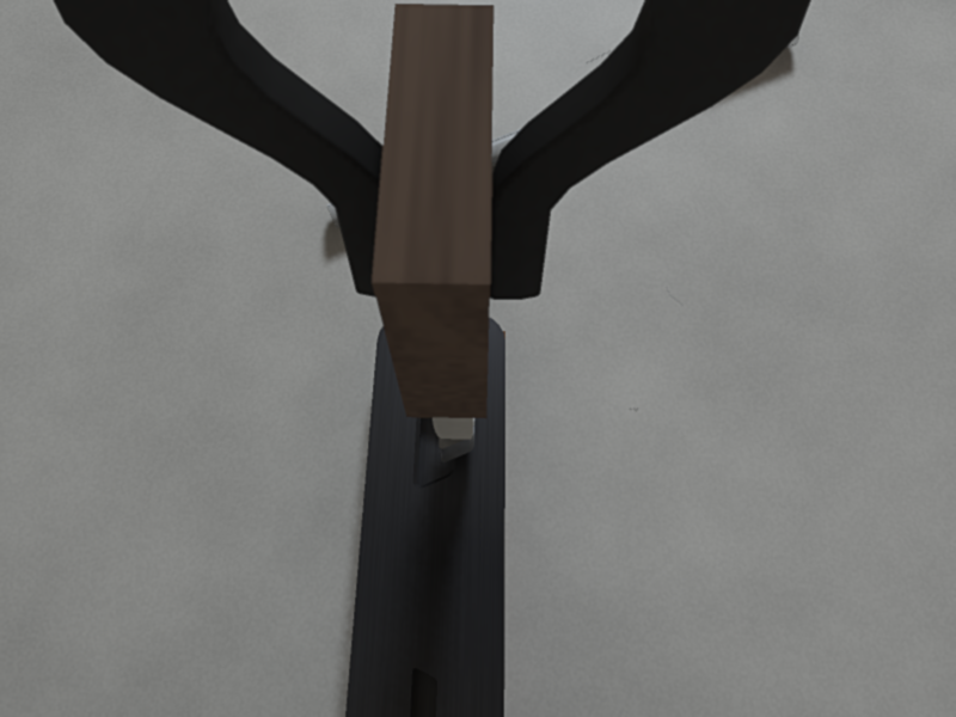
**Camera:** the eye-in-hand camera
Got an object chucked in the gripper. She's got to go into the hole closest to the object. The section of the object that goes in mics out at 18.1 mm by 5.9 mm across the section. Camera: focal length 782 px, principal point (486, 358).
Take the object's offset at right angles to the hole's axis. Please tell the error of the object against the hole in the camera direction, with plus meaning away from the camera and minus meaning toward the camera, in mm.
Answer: +2.1 mm
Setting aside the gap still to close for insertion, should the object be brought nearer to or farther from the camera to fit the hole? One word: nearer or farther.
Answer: nearer
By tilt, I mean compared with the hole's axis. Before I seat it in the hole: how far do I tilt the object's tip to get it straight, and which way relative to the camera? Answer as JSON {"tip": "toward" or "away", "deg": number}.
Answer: {"tip": "toward", "deg": 2.3}
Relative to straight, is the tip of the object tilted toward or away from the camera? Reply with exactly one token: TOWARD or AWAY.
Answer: AWAY
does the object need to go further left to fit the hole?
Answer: yes
